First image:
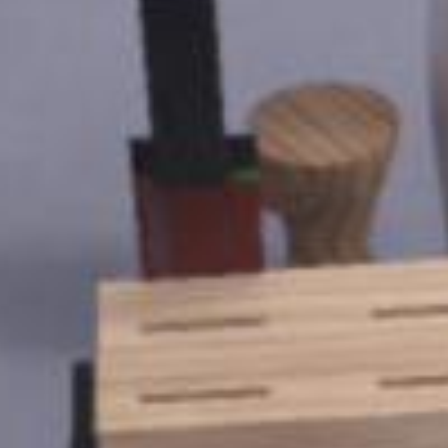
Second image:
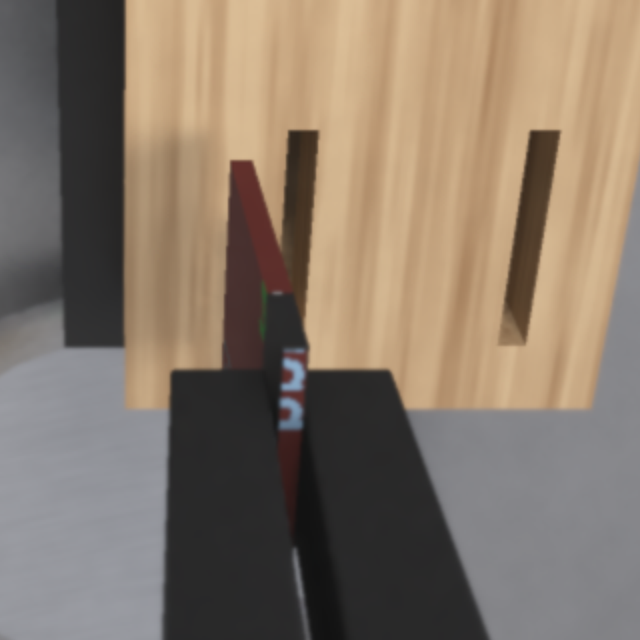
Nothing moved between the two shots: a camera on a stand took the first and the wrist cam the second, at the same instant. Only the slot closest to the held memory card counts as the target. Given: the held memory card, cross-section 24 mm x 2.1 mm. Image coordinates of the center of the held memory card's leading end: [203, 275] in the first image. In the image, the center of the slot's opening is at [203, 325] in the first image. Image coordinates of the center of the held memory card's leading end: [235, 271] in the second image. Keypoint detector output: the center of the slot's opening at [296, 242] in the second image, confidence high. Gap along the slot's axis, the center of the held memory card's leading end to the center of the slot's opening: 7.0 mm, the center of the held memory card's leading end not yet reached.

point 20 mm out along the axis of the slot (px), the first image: [195, 236]
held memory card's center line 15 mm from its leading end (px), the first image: [198, 210]
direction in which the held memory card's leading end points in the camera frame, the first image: [0.06, 0.67, 0.74]
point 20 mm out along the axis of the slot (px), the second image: [319, 351]
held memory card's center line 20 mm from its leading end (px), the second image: [265, 389]
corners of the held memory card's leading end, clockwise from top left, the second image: [229, 159], [252, 158], [241, 374], [220, 375]
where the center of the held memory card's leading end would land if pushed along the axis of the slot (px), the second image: [231, 236]
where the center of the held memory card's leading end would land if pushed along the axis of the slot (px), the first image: [205, 305]
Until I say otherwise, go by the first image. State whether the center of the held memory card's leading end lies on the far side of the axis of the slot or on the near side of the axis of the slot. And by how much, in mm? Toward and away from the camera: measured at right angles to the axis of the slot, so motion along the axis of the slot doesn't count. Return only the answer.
7 mm to the far side
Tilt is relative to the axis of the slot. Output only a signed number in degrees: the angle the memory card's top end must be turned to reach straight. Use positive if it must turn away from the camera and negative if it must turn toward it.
3
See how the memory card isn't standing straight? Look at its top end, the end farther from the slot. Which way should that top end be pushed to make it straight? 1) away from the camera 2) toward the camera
1
